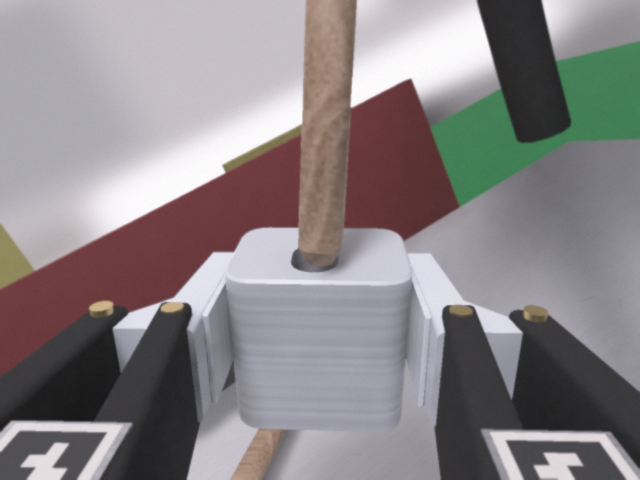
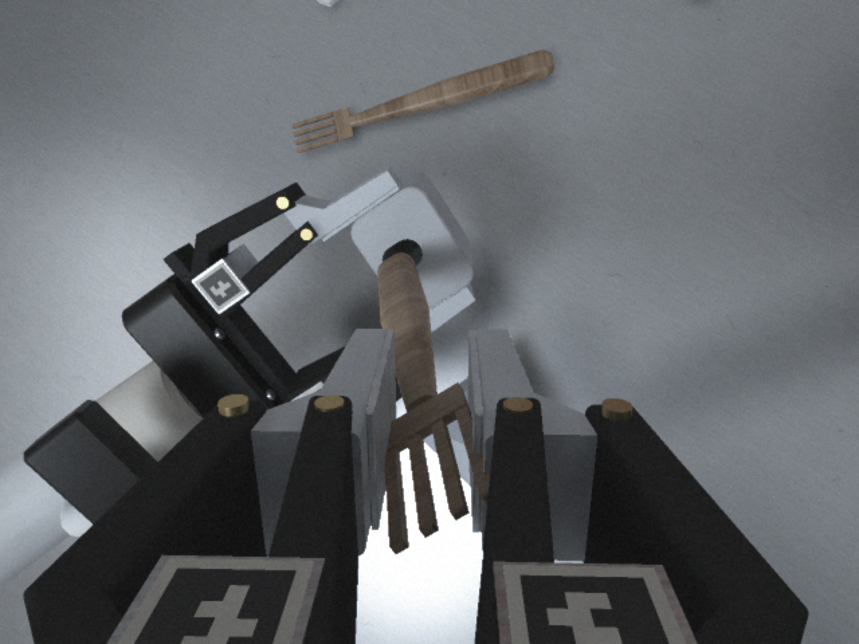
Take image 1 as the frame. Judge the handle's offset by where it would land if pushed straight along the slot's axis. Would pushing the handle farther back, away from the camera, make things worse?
No
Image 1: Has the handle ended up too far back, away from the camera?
No
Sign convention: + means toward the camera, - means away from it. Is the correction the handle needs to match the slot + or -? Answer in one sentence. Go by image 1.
The correction is -.
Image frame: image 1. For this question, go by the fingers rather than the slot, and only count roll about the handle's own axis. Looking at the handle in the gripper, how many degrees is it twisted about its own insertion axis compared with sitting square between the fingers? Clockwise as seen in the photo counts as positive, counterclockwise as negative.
-31°
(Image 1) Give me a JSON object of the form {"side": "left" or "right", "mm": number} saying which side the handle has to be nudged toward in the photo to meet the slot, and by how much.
{"side": "left", "mm": 1.3}
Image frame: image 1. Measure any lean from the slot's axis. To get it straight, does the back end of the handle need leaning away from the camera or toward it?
Toward the camera
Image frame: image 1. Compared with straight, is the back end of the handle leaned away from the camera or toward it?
Away from the camera
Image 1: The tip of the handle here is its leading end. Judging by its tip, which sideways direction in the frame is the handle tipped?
Left
